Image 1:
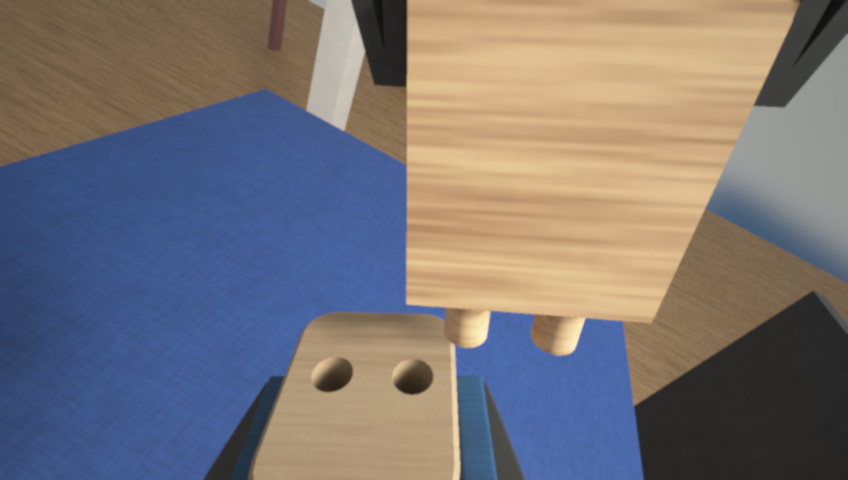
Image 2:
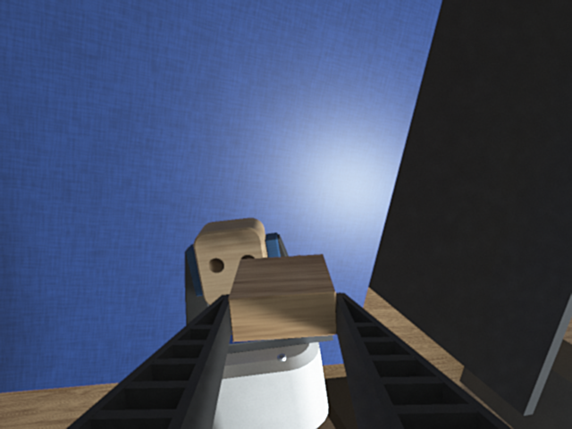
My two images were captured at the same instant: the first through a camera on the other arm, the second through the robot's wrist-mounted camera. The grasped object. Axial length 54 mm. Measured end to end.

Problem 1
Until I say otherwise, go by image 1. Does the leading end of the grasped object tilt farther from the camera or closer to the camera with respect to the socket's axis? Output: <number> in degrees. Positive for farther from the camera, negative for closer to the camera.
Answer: -3
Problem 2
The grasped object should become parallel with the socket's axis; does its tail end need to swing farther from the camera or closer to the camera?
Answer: closer
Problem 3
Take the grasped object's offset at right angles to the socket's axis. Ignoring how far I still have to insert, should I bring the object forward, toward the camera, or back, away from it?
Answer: I should bring it forward.
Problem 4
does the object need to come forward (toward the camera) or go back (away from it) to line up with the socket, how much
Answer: forward, 2 mm
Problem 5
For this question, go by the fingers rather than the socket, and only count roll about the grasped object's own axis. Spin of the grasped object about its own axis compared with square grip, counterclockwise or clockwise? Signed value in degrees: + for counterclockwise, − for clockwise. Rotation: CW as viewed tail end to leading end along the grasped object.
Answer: 3
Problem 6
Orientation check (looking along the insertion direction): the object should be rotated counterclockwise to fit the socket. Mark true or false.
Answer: True
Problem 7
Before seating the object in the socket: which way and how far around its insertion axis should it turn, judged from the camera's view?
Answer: counterclockwise 3°
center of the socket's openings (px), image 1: [372, 375]
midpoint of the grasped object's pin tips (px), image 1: [508, 337]
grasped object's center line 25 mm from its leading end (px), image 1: [532, 219]
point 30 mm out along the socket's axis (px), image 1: [357, 255]
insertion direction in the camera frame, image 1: [0.00, 0.82, 0.57]
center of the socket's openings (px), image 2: [232, 263]
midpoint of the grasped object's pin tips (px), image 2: [282, 263]
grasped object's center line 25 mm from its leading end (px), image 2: [283, 284]
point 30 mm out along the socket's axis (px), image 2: [222, 291]
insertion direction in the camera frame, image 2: [0.01, -0.28, 0.96]
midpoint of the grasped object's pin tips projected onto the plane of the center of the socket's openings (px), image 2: [283, 255]
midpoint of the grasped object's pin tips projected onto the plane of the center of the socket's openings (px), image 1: [501, 371]
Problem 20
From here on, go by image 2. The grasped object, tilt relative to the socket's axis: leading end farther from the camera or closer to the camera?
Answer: farther
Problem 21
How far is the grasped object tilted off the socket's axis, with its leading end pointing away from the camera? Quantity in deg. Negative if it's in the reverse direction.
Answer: 3
